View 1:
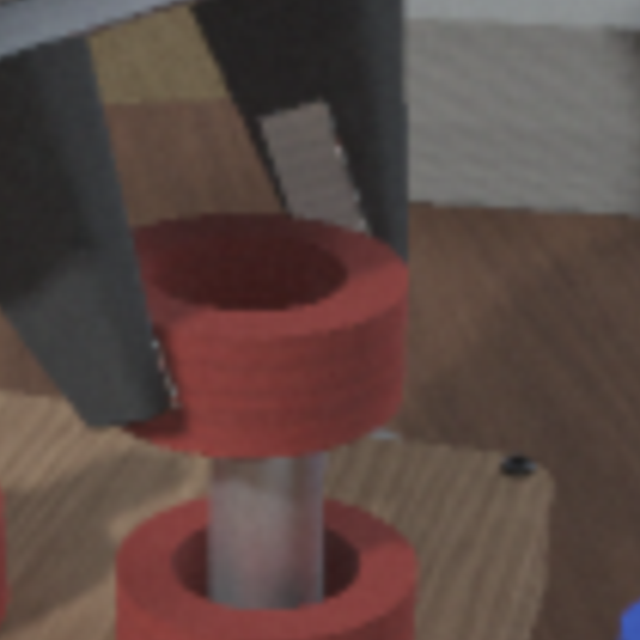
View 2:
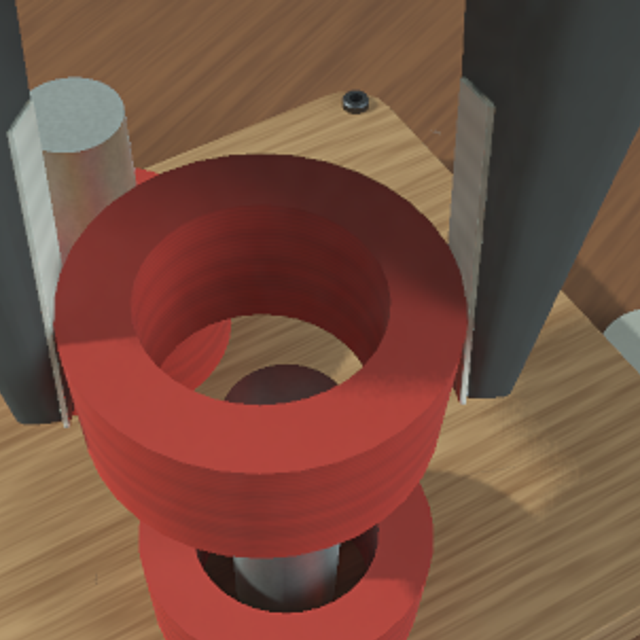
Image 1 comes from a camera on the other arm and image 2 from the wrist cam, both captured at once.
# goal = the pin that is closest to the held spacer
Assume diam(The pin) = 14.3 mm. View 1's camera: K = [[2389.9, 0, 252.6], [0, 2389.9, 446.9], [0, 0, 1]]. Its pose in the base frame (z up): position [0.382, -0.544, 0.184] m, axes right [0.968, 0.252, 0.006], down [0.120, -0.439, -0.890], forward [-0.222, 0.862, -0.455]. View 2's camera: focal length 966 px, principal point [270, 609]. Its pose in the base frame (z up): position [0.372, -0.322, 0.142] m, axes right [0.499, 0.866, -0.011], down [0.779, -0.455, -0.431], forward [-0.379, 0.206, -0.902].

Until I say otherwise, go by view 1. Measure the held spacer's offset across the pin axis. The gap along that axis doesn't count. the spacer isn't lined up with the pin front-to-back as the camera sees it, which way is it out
forward, toward the camera
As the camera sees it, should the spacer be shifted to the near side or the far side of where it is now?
the far side
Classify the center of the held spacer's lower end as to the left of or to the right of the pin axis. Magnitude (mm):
left, 2.7 mm
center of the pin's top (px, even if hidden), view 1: [267, 392]
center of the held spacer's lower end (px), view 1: [245, 388]
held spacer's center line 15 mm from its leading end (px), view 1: [247, 274]
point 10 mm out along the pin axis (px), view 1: [268, 317]
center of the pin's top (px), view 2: [286, 416]
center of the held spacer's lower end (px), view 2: [261, 402]
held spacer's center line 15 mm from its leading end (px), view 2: [260, 302]
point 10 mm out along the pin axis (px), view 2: [287, 354]
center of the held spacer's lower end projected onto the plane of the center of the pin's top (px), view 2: [261, 407]
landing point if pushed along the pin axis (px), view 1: [245, 395]
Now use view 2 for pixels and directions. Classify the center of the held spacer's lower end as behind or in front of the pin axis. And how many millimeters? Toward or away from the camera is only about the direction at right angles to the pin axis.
behind, 1.3 mm
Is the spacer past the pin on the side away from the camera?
Yes
